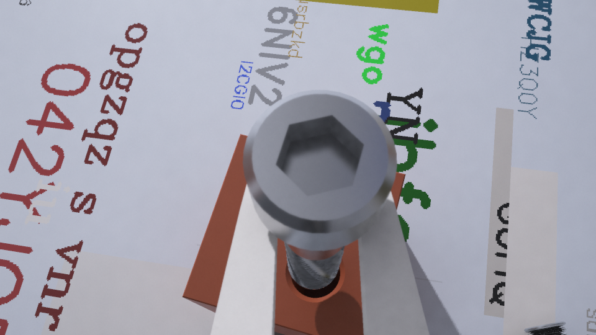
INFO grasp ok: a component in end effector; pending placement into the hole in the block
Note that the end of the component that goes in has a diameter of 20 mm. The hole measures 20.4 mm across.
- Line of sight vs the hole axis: 11°
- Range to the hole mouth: 23.3 cm
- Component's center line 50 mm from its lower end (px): (315, 235)
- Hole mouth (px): (315, 271)
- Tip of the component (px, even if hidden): (313, 265)
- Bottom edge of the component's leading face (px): (313, 288)
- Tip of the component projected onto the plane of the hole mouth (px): (314, 269)

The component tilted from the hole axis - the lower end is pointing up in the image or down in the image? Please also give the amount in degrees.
0°

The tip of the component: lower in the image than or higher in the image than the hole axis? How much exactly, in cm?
Higher, 0.1 cm

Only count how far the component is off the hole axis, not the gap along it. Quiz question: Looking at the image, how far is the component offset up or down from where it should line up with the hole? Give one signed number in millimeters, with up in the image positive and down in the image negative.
+1 mm
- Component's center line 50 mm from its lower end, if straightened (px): (303, 235)

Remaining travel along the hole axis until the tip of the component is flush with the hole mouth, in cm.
Can't tell exactly when looking along the axis: roughly 0 to 1.7 cm. A look from the side would help.

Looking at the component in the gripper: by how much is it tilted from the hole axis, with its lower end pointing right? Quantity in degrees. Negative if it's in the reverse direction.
-4

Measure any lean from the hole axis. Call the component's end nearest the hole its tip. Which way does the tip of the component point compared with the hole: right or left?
Left
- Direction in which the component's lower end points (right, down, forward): [0.00, 0.35, 0.94]
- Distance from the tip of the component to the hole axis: 0.1 cm
